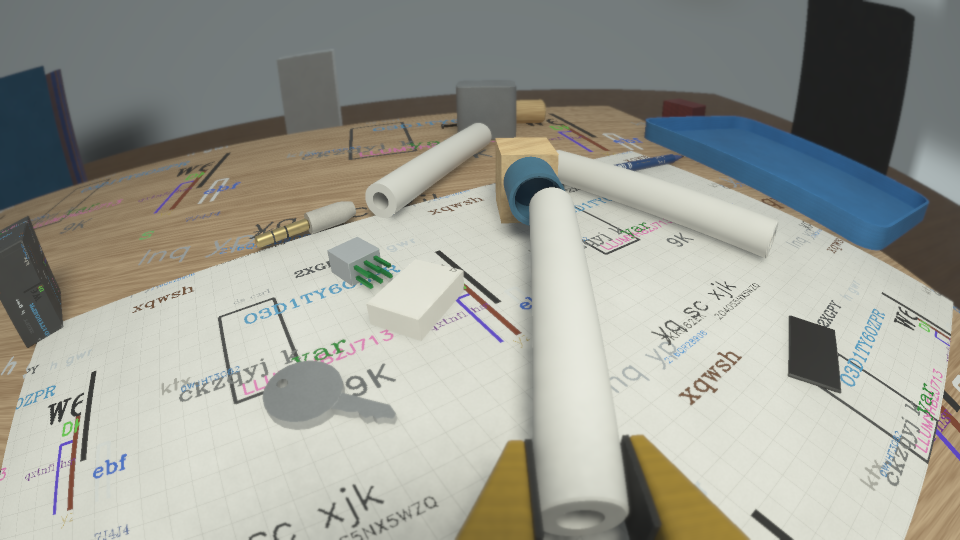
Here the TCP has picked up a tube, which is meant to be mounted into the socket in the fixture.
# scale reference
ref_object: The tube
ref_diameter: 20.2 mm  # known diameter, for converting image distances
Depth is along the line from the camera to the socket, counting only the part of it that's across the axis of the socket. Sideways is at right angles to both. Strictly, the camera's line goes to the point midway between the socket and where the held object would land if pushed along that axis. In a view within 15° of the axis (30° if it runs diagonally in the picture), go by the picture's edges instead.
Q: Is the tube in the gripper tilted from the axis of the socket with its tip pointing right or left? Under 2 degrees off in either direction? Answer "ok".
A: Right
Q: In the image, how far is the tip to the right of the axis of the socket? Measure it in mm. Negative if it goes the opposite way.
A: 4.0
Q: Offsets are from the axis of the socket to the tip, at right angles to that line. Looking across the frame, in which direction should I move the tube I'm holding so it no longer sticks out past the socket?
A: To the left.
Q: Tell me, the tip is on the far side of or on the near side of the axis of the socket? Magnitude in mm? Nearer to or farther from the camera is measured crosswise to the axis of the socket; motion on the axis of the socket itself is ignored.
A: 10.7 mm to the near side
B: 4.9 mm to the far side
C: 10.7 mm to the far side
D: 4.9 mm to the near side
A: B
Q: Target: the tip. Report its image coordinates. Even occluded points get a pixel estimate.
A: (551, 208)
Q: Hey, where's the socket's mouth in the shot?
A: (538, 200)
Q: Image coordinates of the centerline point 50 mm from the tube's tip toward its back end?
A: (559, 272)
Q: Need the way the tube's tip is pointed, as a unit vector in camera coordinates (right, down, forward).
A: [0.09, -0.56, 0.82]
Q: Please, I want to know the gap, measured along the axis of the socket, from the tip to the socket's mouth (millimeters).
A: 3.1 mm
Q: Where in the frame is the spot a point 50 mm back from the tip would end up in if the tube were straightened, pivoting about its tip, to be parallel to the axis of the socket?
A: (579, 267)
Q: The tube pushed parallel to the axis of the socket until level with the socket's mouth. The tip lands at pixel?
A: (550, 205)
